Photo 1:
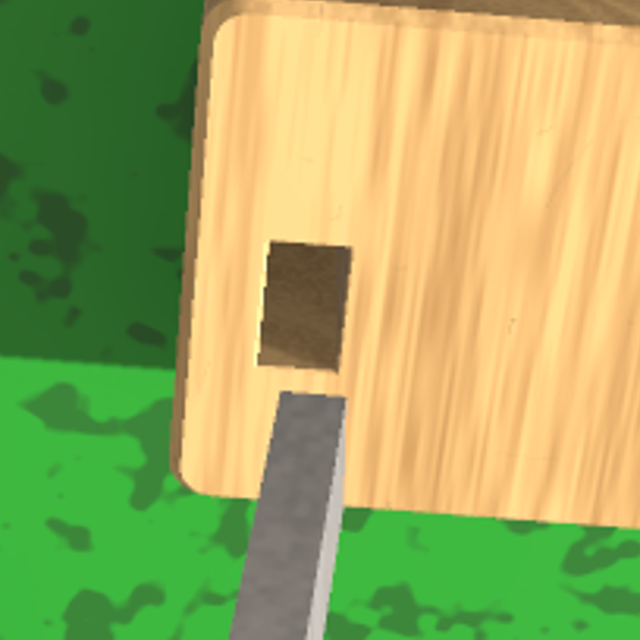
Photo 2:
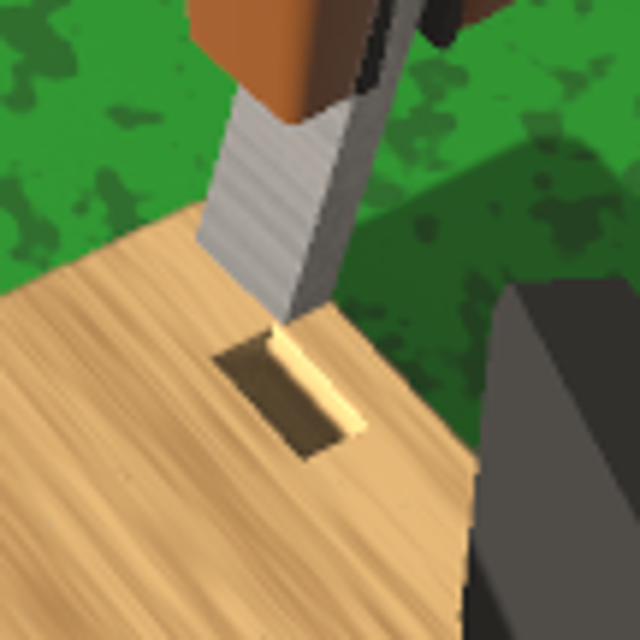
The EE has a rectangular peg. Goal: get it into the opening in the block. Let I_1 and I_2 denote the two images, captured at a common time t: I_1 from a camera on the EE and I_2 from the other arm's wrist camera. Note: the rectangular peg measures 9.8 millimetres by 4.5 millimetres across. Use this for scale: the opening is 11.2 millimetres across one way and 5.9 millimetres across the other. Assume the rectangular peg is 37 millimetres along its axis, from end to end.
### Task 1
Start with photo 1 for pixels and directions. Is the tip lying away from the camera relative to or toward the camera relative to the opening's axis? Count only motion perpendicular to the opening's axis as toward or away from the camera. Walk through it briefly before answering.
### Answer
Photo 1: tip at [312, 450], opening at [303, 308]
Photo 2: tip at [261, 272], opening at [288, 391]
Let g be the gap along the axis, d the offset away from photo 1's camera, and s the offset to the right in photo 1
s ≈ 0.9 mm
In photo 1 it looks 9.5 mm out along the axis: 0.61 g + 0.79 d = 9.5
In photo 2 it looks -3.7 mm across the axis (right is positive): -0.77 d - 0.64 s = -3.7
Solving: g = 10.3 mm, d = 4.1 mm
Answer: away
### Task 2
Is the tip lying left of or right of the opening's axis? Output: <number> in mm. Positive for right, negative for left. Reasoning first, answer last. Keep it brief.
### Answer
Tip at [312, 450], opening at [303, 308]
Gap along the axis ≈ 10.5 mm
Pushed straight in, it lands at [314, 352]
Its miss has a component of 12.9 px right
Scale that way ≈ 13.69 px/mm
Offset = 12.9 / 13.69 = 0.9 mm
Answer: 0.9
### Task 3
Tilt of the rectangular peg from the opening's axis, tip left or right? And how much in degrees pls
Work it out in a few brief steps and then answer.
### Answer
Tip at [312, 450]
10 mm back along its center line: [293, 554]
If it were straight, that would be at [309, 555]
The difference has a component of 16.5 px left
At about 15.42 px/mm, that's 16.5 / 15.42 = 1.1 mm
Its back end leans asin(1.1 / 10) = 6° that way, so its tip points right
Answer: right, 6°
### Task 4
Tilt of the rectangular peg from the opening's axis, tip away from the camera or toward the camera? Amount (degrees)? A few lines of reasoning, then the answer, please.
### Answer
If it were straight, the rectangular peg would be seen about 41° from end-on
It's seen about 41° from end-on
Its back end leans 41 - 41 = 0°
Answer: 0°
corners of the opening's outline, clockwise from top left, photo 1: [268, 242], [350, 248], [336, 373], [256, 366]
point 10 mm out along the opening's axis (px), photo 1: [300, 399]
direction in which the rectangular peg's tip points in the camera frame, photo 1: [0.11, -0.43, 0.89]
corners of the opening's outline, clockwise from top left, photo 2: [211, 356], [273, 324], [366, 426], [303, 459]
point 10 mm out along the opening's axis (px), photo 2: [306, 305]
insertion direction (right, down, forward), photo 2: [-0.03, 0.72, 0.70]
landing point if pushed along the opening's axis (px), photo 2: [243, 362]
